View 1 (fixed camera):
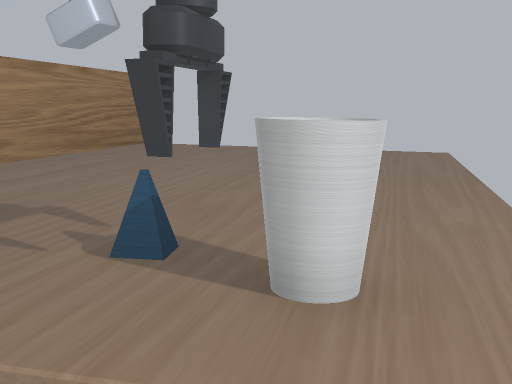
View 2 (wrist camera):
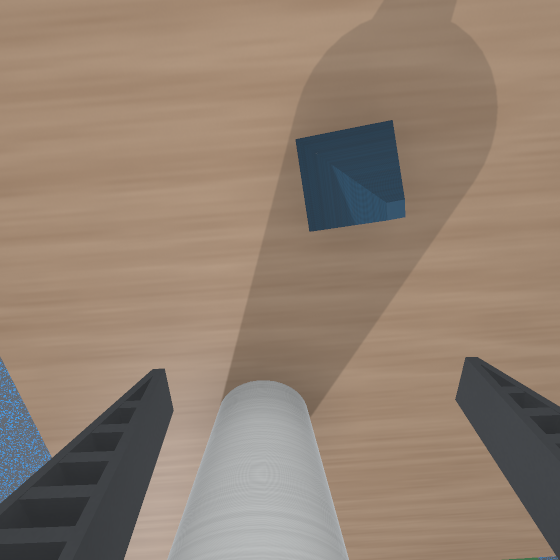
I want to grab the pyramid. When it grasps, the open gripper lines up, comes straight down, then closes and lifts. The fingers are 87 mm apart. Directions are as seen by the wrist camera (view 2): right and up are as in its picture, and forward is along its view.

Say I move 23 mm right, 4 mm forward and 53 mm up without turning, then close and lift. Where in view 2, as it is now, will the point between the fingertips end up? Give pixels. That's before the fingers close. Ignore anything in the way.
(388, 210)

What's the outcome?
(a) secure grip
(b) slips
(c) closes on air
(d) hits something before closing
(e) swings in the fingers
a

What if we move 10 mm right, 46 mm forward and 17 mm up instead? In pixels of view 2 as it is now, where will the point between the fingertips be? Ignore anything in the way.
(327, 312)
